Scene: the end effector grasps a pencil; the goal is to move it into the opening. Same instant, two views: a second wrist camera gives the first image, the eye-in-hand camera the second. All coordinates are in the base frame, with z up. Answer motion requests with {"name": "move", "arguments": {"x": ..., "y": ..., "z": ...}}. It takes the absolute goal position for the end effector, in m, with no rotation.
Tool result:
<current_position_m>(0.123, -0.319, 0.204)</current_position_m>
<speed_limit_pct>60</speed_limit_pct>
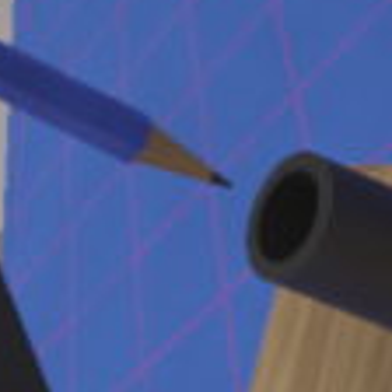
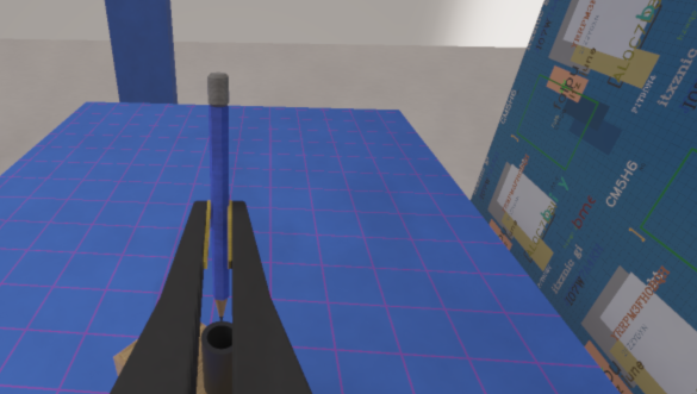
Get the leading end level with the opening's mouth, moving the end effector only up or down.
{"name": "move", "arguments": {"x": 0.123, "y": -0.319, "z": 0.195}}
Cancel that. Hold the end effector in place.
{"name": "move", "arguments": {"x": 0.123, "y": -0.319, "z": 0.204}}
